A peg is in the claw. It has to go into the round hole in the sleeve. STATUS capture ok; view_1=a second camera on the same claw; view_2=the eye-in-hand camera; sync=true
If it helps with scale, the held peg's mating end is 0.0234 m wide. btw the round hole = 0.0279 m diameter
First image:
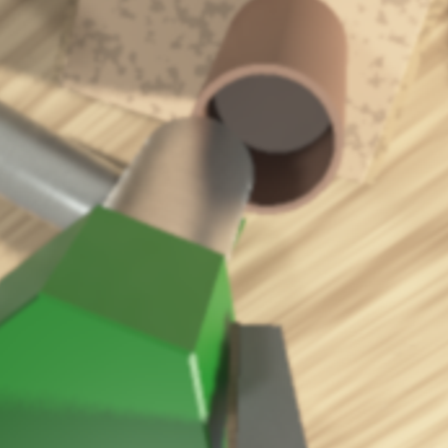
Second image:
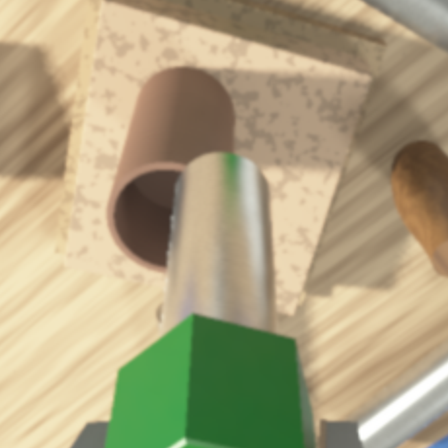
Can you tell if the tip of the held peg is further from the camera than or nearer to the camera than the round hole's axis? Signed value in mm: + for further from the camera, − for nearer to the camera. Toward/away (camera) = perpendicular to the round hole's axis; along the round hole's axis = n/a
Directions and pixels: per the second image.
-9

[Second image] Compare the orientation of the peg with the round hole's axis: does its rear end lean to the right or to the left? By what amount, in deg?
right, 1 degree

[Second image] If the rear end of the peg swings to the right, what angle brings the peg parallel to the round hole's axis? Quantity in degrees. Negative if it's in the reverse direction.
-1

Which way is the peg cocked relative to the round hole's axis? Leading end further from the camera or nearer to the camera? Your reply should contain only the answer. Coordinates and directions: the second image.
nearer

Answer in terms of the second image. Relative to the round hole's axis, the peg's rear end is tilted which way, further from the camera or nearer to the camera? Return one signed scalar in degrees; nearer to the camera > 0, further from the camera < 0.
-3

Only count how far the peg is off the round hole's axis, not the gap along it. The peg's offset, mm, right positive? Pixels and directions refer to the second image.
13 mm

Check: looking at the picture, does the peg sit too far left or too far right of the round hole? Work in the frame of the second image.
Too far right

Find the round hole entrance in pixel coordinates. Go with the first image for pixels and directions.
[264, 141]

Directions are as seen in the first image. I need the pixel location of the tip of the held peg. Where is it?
[194, 172]

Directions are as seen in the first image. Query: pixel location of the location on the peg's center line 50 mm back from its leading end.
[152, 265]

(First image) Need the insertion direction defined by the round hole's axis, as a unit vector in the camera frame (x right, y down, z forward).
[0.08, -0.41, 0.91]

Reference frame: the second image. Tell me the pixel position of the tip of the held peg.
[223, 195]

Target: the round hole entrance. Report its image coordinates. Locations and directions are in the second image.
[169, 220]

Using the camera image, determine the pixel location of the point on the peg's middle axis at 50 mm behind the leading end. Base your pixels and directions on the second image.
[220, 315]

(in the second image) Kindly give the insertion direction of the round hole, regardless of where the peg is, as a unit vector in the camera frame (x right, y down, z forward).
[-0.08, -0.60, 0.79]

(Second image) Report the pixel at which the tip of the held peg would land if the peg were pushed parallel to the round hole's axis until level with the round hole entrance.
[223, 194]

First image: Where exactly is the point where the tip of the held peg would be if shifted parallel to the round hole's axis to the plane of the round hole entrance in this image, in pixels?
[195, 171]
